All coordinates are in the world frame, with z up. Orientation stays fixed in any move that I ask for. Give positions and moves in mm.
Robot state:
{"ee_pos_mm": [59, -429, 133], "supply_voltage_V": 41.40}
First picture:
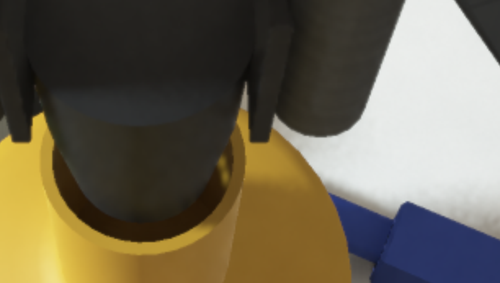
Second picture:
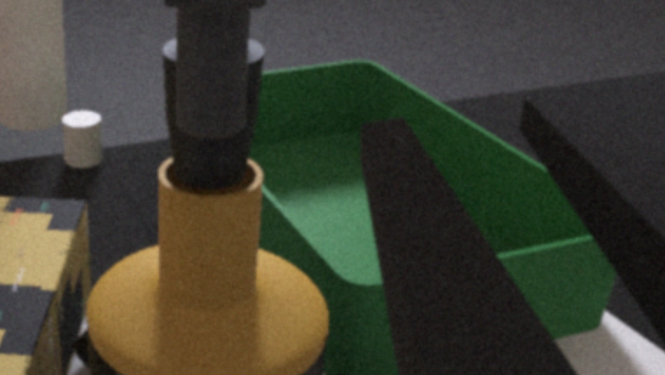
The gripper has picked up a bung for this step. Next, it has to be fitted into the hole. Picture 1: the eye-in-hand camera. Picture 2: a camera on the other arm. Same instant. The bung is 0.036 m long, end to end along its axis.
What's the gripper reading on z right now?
133
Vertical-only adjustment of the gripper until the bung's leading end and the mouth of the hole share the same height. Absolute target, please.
[59, -429, 133]
